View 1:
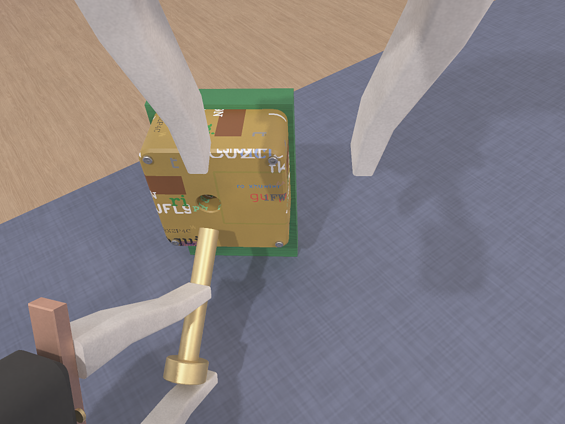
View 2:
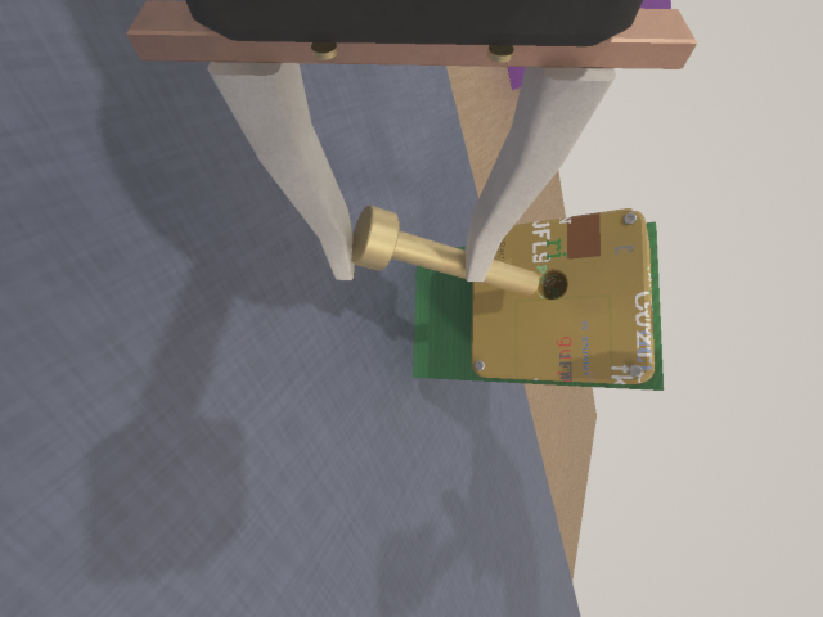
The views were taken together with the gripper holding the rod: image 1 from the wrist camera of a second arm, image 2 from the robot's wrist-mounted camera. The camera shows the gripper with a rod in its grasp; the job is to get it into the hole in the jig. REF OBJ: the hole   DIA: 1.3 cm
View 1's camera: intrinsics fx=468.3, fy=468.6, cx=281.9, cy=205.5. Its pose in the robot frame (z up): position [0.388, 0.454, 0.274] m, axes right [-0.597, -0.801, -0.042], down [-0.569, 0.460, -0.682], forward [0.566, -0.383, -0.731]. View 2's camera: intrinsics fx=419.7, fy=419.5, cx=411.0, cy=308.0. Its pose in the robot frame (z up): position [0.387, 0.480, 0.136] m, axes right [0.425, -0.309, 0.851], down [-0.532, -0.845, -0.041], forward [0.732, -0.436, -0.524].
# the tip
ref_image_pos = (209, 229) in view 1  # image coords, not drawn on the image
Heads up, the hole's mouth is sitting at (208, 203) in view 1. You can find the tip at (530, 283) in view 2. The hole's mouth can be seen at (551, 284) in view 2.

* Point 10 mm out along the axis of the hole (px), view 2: (545, 280)

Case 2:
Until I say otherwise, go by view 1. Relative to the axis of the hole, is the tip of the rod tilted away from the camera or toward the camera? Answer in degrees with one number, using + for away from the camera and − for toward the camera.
-33

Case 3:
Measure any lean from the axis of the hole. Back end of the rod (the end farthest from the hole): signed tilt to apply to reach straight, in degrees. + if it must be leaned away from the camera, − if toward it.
-33°

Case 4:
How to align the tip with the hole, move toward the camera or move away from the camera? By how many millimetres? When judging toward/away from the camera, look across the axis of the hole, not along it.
Toward, 4.8 mm

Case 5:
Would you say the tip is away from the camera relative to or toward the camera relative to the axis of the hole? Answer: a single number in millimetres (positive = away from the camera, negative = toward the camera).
4.8
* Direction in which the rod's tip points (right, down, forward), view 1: [0.14, -0.98, 0.17]
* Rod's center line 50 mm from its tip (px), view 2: (427, 253)
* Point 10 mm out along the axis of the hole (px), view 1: (205, 217)
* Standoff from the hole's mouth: 13.4 mm
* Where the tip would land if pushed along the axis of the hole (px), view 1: (213, 210)
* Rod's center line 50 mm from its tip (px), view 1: (193, 325)

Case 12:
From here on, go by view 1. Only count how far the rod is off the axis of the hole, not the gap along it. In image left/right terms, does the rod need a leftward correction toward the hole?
Yes
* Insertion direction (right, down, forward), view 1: [0.05, -0.73, 0.68]
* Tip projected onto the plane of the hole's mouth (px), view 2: (538, 289)
